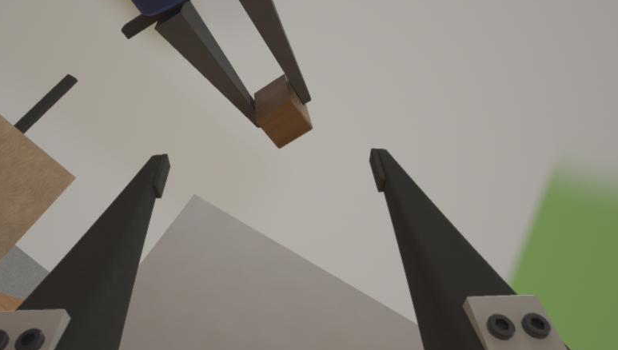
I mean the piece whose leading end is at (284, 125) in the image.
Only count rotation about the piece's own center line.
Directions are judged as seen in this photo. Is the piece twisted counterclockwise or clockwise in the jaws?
counterclockwise
